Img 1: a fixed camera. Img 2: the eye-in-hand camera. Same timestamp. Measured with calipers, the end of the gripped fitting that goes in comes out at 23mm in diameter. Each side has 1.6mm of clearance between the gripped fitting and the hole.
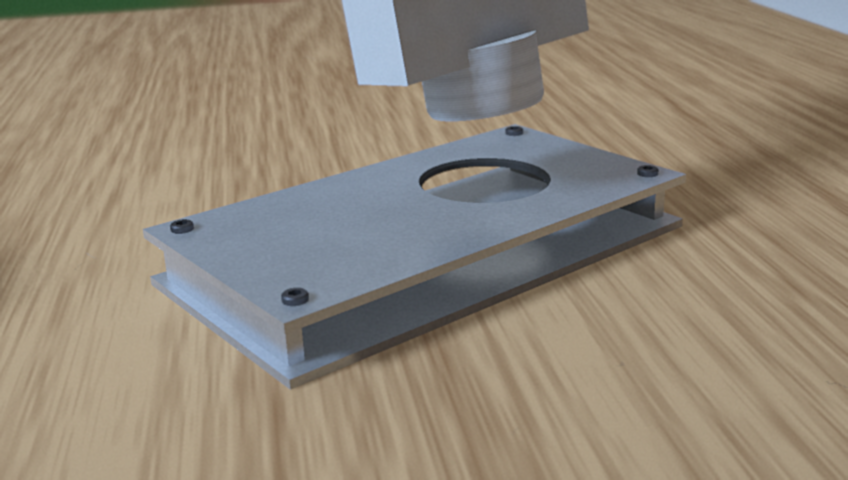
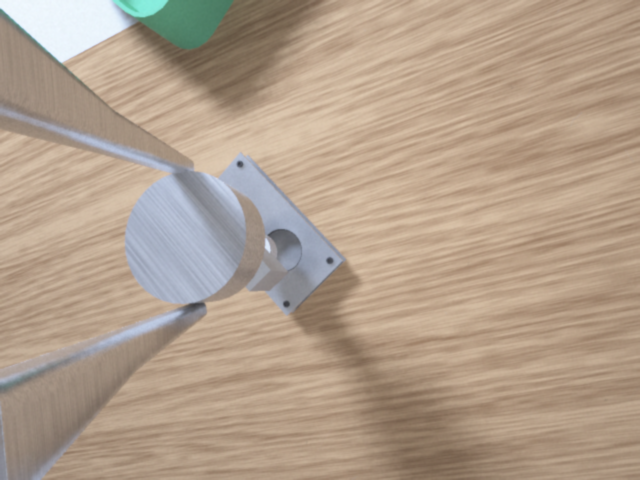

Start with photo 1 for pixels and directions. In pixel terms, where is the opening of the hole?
(484, 179)

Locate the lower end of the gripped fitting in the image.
(486, 106)

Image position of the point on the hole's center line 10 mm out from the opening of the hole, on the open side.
(483, 132)

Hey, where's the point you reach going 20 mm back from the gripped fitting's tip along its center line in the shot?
(469, 2)

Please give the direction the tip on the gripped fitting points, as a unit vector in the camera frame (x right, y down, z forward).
[0.17, 0.94, 0.31]

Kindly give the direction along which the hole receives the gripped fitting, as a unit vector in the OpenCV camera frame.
[0.03, 0.92, 0.39]

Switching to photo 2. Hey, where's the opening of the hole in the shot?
(281, 250)

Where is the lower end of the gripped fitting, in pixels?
(259, 253)

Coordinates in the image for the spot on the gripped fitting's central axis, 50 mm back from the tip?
(219, 244)

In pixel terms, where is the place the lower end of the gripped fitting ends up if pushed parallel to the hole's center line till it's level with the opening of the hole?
(271, 251)

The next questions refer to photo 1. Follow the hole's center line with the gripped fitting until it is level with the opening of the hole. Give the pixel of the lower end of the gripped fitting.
(486, 190)

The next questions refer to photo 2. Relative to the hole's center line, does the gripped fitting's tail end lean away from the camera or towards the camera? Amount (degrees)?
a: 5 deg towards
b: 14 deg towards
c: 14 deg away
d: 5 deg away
a

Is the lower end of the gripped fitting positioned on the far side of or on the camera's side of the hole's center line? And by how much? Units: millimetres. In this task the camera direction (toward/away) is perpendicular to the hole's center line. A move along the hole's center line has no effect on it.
Far side, 7 mm

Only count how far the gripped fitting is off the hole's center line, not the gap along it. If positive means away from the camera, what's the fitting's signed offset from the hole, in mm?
+7 mm

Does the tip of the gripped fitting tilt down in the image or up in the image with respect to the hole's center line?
Down

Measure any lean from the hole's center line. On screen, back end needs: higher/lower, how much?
Lower, 8°

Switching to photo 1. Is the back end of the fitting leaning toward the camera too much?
No

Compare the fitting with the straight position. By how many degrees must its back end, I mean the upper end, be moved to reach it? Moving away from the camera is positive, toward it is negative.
-5°
